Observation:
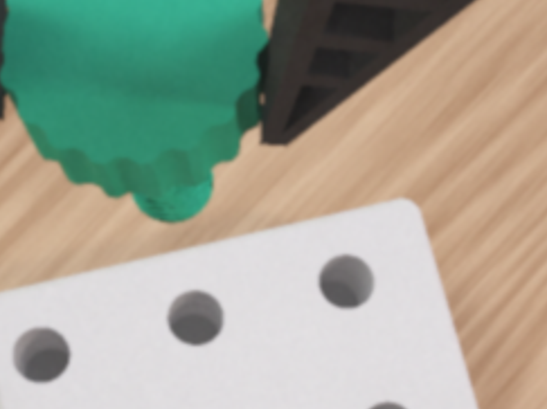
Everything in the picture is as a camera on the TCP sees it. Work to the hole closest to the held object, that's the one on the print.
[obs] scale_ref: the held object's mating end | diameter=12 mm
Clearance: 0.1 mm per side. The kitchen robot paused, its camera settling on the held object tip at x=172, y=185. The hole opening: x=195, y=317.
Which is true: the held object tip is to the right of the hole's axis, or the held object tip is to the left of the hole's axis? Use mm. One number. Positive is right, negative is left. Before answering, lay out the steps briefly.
Tip at x=172, y=185, hole at x=195, y=317
Gap along the axis ≈ 76.8 mm
Pushed straight in, it lands at x=171, y=331
Its miss has a component of 23.6 px left
Scale that way ≈ 4.73 px/mm
Offset = 23.6 / 4.73 = 5.0 mm
=> -5.0
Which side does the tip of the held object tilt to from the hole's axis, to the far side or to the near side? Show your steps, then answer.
If it were straight, the held object would be seen about 23° from end-on
It's seen about 26° from end-on
Its rear end leans 26 - 23 = 3° to the far side, so its tip points to the near side
=> near side
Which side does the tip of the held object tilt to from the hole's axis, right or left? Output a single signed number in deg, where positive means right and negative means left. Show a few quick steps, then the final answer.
Tip at x=172, y=185
30 mm back along its center line: x=138, y=65
If it were straight, that would be at x=173, y=75
The difference has a component of 35.9 px left
At about 9.12 px/mm, that's 35.9 / 9.12 = 3.9 mm
Its rear end leans asin(3.9 / 30) = 7° that way, so its tip points right
=> 7
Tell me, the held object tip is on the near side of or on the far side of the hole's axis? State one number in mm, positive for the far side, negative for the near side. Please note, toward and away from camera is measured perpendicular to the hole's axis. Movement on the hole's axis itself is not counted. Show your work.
Tip at x=172, y=185, hole at x=195, y=317
Gap along the axis ≈ 76.8 mm
Pushed straight in, it lands at x=171, y=331
Its miss has a component of 15.0 px to the near side
Scale that way ≈ 4.59 px/mm
Offset = 15.0 / 4.59 = 3.3 mm
=> -3.3
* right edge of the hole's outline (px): x=224, y=319
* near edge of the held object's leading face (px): x=170, y=224
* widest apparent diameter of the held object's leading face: 83 px
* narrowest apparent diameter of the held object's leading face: 77 px
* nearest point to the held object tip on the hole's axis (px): x=210, y=165
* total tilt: 8°
